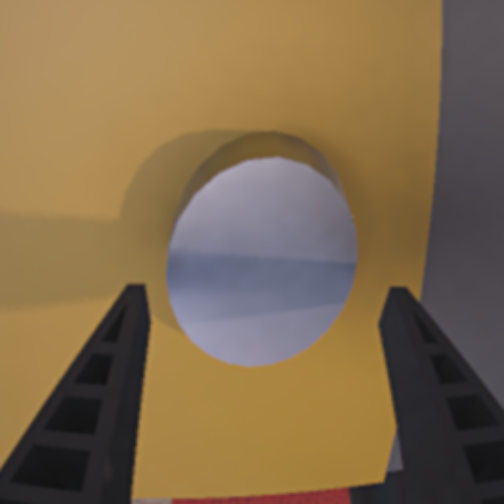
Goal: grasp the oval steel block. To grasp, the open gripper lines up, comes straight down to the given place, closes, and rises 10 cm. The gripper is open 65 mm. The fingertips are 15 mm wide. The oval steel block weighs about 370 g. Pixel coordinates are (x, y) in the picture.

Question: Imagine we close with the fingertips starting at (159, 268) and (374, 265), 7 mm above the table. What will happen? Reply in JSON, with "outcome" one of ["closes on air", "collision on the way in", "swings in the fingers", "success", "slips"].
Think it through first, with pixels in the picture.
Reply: Way in: clear.
The fingers overlap it by 7 mm from their tips.
Width at the pads: 53 mm
Once gripped, the pads press on it head-on.
Weight: about 370 g
Center of mass: (259, 266), 1 mm horizontally from the middle of where it's gripped
The pads can hold that.
Answer: {"outcome": "success"}
